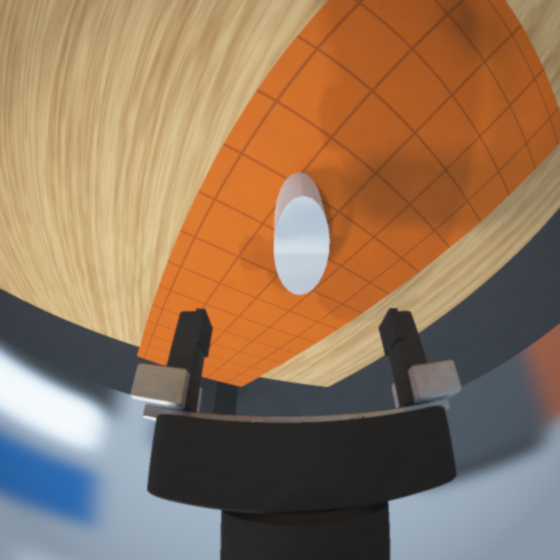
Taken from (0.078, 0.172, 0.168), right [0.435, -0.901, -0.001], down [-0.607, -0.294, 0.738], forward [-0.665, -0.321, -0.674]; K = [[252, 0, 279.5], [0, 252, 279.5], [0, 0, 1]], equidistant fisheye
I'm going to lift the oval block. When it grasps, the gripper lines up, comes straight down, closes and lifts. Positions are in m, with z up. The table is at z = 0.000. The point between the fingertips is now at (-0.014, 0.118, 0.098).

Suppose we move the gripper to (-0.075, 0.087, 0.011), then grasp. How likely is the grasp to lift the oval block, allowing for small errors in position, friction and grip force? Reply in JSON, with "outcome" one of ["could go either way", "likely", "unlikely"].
{"outcome": "unlikely"}
